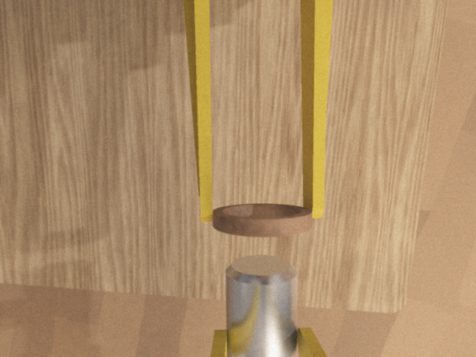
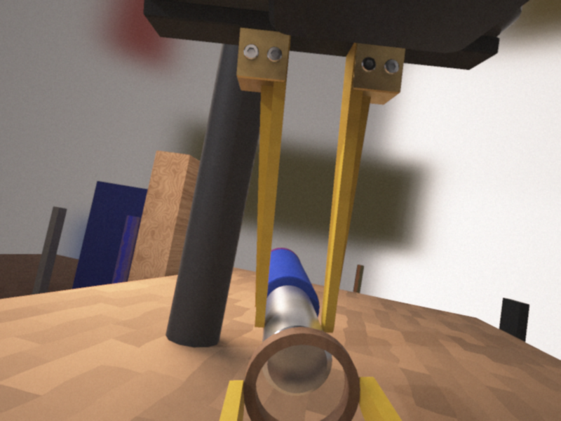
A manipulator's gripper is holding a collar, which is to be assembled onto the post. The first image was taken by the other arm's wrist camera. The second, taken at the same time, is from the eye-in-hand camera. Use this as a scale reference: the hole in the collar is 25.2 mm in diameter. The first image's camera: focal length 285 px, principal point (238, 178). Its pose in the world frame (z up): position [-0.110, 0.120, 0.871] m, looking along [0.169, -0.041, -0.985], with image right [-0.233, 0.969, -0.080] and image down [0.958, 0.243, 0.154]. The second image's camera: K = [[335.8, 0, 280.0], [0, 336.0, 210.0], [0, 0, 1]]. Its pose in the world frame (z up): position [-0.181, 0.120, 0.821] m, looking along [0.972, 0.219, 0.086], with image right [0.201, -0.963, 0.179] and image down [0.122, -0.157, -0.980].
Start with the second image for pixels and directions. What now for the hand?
Shift the collar 1.3 mm away from the viewer. Then slide it straight on.
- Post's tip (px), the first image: (260, 264)
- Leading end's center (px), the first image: (261, 225)
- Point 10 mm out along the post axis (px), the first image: (260, 233)
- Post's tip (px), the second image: (297, 363)
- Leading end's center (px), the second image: (300, 381)
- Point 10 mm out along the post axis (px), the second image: (300, 380)
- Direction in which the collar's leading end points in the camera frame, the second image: [-0.03, -0.03, 1.00]
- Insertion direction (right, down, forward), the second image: [-0.03, -0.03, 1.00]
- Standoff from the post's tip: 13.2 mm
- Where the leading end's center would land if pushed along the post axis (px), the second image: (296, 359)
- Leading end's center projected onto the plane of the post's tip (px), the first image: (262, 265)
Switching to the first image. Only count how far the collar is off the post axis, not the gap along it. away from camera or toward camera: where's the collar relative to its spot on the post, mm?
toward camera, 1.2 mm
